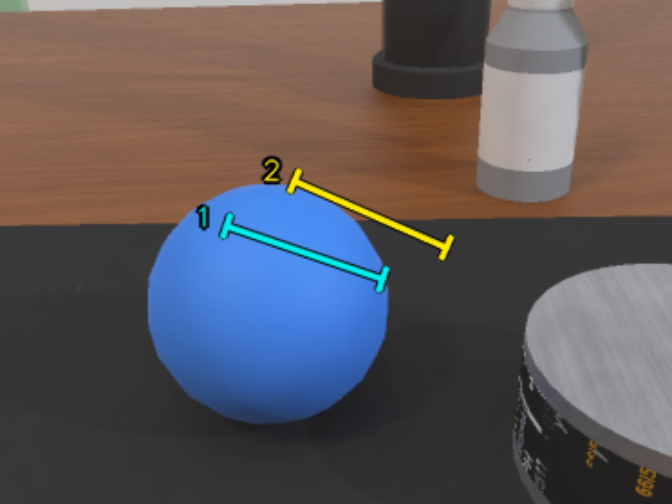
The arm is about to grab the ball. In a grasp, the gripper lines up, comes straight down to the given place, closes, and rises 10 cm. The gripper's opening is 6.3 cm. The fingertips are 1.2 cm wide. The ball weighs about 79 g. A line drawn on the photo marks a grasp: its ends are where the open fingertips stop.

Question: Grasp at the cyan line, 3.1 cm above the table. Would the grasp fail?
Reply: Yes
